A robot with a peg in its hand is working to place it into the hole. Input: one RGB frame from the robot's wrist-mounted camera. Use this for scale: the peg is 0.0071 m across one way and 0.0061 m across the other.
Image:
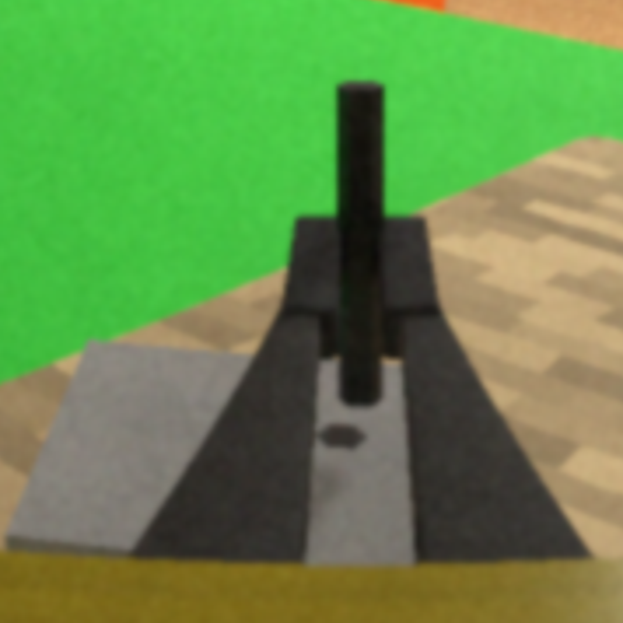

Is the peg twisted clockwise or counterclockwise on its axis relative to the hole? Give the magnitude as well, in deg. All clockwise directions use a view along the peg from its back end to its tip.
Can't tell exactly from this view: somewhere between 9° clockwise and 26° counterclockwise. I'd look again from closer, or from another side.
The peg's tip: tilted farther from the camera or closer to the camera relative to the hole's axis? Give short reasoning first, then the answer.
Tip at (360, 398)
30 mm back along its center line: (360, 216)
If it were straight, that would be at (374, 221)
The difference has a component of 4.4 px farther from the camera
At about 2.56 px/mm, that's 4.4 / 2.56 = 1.7 mm
Its back end leans asin(1.7 / 30) = 3° that way, so its tip points closer to the camera
=> Closer
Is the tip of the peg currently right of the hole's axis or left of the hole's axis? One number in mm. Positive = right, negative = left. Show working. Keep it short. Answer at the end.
Tip at (360, 398), hole at (341, 435)
Gap along the axis ≈ 7.4 mm
Pushed straight in, it lands at (357, 438)
Its miss has a component of 16.1 px right
Scale that way ≈ 6.39 px/mm
Offset = 16.1 / 6.39 = 2.5 mm
=> 2.5
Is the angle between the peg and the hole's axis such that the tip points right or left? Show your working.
Tip at (360, 398)
30 mm back along its center line: (360, 216)
If it were straight, that would be at (374, 221)
The difference has a component of 14.7 px left
At about 6.86 px/mm, that's 14.7 / 6.86 = 2.1 mm
Its back end leans asin(2.1 / 30) = 4° that way, so its tip points right
=> Right
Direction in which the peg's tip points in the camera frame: [0.00, 0.99, 0.16]
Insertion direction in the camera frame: [-0.07, 0.97, 0.22]
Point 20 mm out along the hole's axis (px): (349, 324)
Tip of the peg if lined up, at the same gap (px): (344, 396)
